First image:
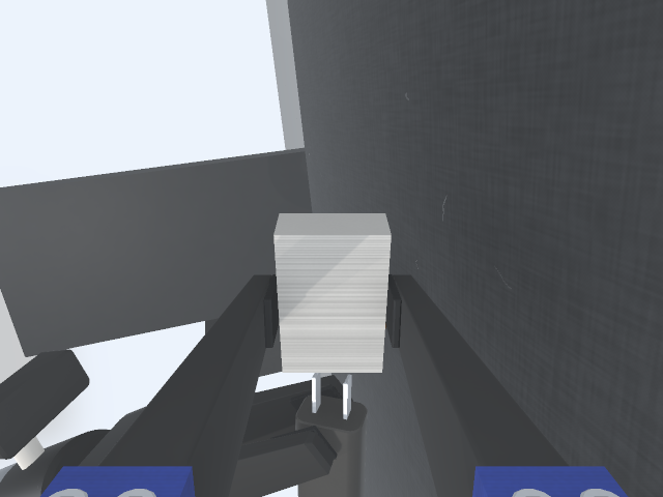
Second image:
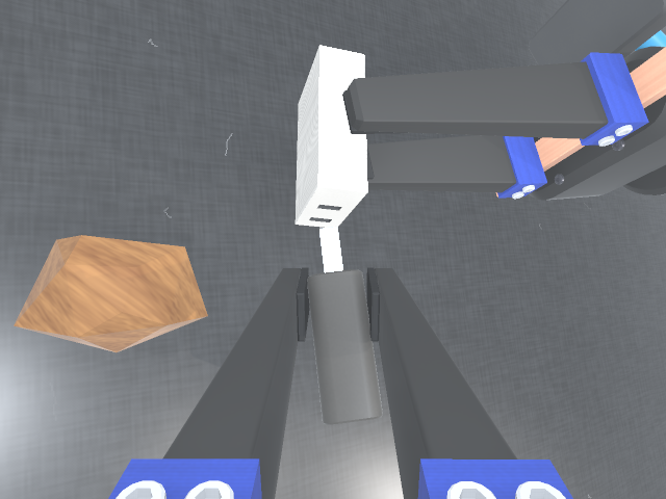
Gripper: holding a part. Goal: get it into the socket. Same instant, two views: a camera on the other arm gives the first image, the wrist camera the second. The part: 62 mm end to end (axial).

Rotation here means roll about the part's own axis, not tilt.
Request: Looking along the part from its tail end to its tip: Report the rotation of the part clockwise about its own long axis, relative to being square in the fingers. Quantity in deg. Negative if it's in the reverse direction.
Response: 0
